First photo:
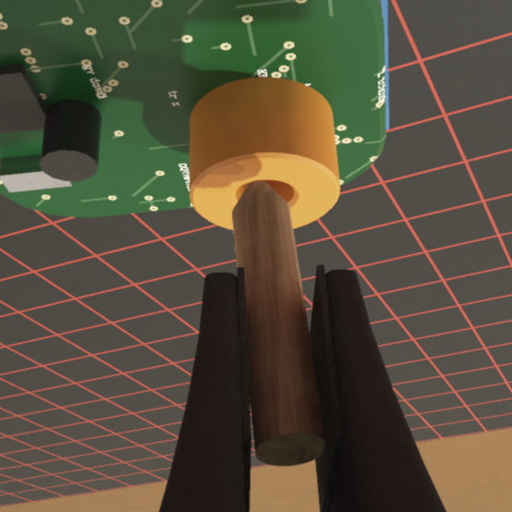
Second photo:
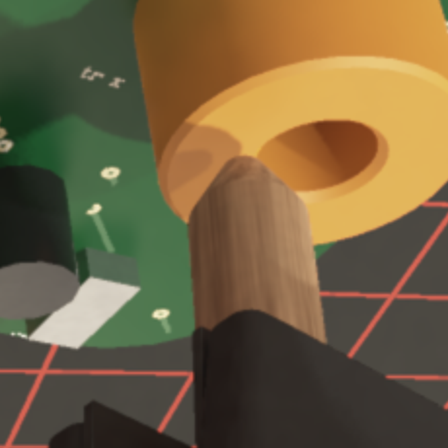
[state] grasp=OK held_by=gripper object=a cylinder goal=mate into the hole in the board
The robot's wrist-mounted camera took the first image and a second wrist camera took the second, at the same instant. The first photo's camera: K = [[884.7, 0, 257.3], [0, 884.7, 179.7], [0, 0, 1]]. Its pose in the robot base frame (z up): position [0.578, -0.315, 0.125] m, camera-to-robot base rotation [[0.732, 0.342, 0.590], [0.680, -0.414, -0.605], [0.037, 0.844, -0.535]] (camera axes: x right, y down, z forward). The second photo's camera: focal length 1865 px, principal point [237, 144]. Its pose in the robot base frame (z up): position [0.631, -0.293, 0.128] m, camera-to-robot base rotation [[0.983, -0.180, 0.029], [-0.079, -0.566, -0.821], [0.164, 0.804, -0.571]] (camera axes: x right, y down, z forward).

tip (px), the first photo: [257, 186]
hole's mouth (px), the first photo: [265, 197]
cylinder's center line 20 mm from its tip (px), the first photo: [277, 345]
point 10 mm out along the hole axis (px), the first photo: [268, 276]
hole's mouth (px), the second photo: [318, 162]
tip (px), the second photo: [242, 170]
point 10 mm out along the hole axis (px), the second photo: [355, 323]
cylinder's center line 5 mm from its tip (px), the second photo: [250, 242]
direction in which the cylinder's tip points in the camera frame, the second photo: [-0.07, -0.71, 0.70]
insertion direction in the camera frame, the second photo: [-0.16, -0.80, 0.57]
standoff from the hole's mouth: 1.7 mm
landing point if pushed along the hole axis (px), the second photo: [237, 143]
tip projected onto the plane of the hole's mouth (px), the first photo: [257, 173]
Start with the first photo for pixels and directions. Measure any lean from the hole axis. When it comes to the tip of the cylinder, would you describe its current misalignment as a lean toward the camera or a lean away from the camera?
Away
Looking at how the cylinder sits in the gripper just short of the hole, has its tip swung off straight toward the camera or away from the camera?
Its tip has swung 10° away from the camera.
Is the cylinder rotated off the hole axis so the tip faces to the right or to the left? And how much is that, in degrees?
4 degrees left
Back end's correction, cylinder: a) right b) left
b
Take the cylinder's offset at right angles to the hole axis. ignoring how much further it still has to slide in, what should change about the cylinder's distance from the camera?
make it farther
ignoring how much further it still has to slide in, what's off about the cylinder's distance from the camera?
it's too close
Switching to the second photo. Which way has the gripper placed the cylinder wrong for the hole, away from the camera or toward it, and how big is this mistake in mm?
Toward the camera, 3.4 mm.
